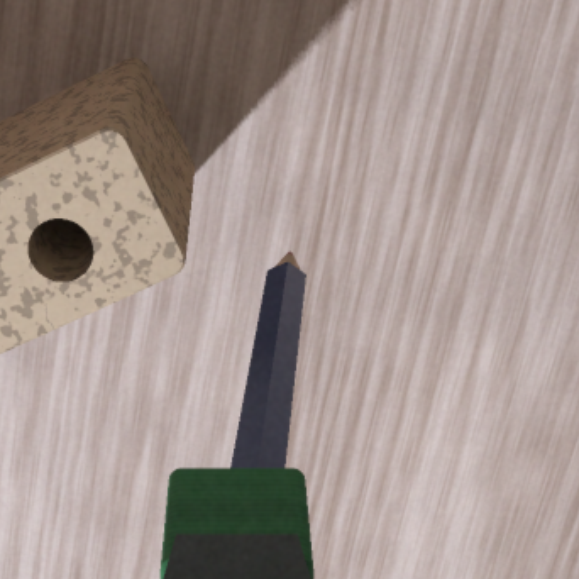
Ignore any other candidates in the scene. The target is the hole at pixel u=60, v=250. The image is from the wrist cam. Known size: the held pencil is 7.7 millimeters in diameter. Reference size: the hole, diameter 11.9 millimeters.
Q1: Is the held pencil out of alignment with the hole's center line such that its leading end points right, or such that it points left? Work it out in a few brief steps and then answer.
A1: Leading end at (290, 253)
50 mm back along its center line: (274, 355)
If it were straight, that would be at (301, 358)
The difference has a component of 26.0 px left
At about 6.69 px/mm, that's 26.0 / 6.69 = 3.9 mm
Its back end leans asin(3.9 / 50) = 4° that way, so its leading end points right
Final answer: Right
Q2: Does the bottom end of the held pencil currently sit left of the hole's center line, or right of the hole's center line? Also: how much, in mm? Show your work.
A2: Leading end at (290, 253), hole at (60, 250)
Gap along the axis ≈ 1.1 mm
Pushed straight in, it lands at (289, 251)
Its miss has a component of 227.6 px right
Scale that way ≈ 5.55 px/mm
Offset = 227.6 / 5.55 = 41.0 mm
Final answer: Right, 41.0 mm
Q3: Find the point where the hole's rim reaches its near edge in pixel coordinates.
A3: (63, 218)
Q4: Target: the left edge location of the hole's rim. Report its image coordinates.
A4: (27, 246)
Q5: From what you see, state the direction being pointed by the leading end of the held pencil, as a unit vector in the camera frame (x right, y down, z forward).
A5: [0.08, -0.47, 0.88]
